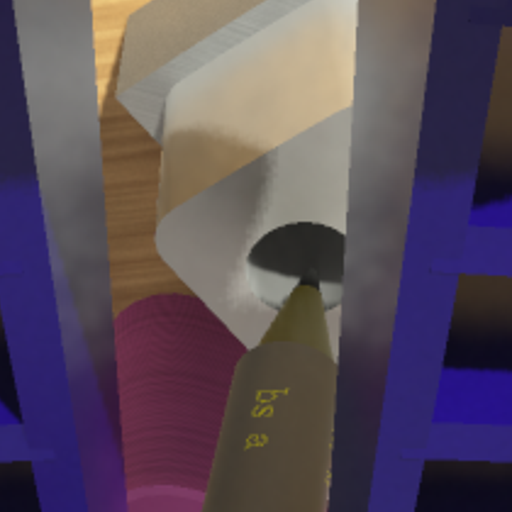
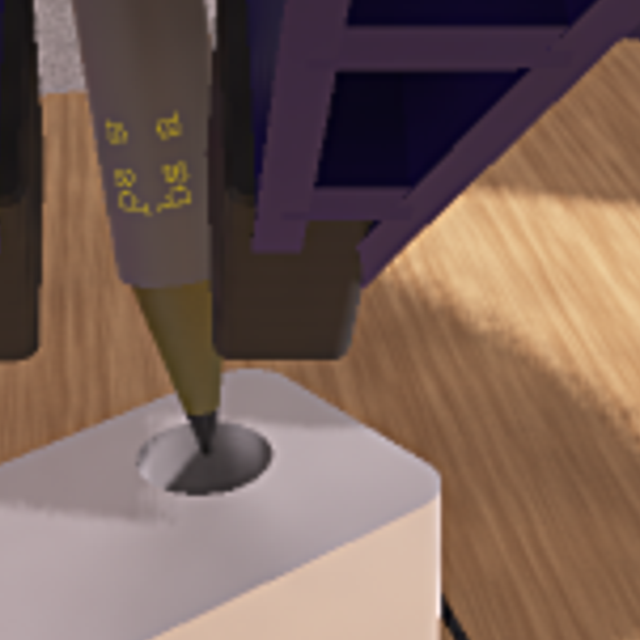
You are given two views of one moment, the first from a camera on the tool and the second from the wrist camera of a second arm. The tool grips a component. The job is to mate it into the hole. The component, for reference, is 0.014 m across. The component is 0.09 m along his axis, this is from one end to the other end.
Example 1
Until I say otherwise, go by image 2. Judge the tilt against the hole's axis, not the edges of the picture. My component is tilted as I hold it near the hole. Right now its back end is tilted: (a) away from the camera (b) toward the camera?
a

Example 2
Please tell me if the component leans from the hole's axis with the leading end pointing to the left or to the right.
right

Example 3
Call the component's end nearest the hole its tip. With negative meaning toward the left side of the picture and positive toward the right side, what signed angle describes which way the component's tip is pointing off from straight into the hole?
+4°

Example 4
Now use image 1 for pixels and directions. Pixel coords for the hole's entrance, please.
(303, 269)

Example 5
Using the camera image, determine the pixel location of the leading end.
(311, 271)

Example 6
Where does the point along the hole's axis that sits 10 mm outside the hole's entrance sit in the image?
(307, 311)

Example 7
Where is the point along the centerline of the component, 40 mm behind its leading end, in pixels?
(270, 482)

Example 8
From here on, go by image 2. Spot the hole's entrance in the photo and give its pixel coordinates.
(204, 456)

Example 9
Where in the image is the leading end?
(208, 452)

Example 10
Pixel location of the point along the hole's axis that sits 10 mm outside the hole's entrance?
(199, 383)

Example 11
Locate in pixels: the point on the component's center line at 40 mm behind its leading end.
(156, 114)

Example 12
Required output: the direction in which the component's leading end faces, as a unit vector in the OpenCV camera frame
[0.16, 0.92, 0.37]

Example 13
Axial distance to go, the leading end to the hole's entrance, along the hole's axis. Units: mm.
1 mm

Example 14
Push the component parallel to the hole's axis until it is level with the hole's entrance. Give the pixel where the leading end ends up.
(208, 461)

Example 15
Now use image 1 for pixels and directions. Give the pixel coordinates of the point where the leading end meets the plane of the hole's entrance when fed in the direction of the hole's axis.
(311, 266)

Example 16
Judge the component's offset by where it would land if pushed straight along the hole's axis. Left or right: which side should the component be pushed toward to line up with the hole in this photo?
left
